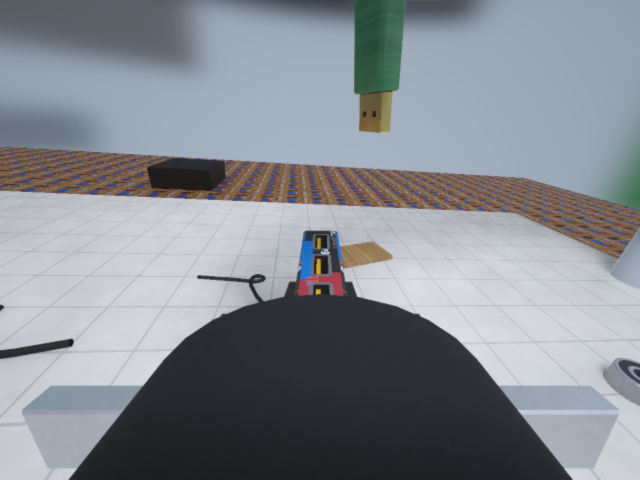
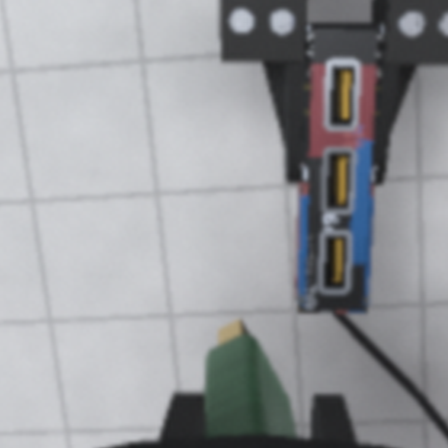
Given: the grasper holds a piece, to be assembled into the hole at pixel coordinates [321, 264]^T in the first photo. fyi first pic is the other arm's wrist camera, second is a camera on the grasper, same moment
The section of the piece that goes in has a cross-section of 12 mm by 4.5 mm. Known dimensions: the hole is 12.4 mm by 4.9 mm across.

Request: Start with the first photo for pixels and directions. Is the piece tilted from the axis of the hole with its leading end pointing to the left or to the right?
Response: Right
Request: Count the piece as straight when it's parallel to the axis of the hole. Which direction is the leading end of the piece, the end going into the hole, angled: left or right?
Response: right
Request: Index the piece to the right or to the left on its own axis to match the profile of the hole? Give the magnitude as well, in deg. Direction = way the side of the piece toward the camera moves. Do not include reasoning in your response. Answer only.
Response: Left, 27.4 degrees
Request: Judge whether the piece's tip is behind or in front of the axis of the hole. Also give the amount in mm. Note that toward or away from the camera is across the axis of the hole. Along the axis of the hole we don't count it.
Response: Behind, 24.0 mm
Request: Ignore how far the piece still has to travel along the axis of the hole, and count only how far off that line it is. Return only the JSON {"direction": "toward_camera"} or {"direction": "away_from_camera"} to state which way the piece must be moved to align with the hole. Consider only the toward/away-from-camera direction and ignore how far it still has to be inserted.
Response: {"direction": "toward_camera"}
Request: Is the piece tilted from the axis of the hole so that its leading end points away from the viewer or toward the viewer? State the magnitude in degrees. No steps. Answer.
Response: Away, 2.4 degrees
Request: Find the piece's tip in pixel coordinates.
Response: (373, 131)
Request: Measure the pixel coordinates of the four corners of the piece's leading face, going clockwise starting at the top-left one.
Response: (358, 131), (368, 130), (390, 131), (379, 133)
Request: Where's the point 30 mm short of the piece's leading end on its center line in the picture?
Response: (378, 23)
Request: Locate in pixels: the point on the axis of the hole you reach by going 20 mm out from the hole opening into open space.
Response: (321, 209)
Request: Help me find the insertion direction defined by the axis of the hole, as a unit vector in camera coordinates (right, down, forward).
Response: [0.00, 0.90, 0.43]
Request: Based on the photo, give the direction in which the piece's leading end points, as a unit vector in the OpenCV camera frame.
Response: [0.06, 0.88, 0.46]
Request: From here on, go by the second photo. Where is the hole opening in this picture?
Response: (338, 181)
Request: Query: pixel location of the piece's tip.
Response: (245, 352)
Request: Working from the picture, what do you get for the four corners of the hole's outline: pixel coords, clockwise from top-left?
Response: (328, 152), (351, 152), (348, 209), (325, 209)
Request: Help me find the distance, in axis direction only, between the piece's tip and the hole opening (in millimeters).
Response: 41.5 mm
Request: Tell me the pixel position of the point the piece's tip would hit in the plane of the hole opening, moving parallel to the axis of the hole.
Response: (249, 278)
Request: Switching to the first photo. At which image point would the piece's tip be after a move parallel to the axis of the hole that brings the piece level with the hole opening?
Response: (364, 237)
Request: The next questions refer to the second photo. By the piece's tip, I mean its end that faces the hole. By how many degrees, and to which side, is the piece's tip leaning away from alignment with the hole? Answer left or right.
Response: 3.2 degrees, left
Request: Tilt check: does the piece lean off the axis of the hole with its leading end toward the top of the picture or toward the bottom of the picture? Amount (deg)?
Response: Down, 2.0 degrees
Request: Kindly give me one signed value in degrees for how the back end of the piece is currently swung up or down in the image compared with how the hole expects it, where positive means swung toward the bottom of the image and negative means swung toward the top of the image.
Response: -2.0°
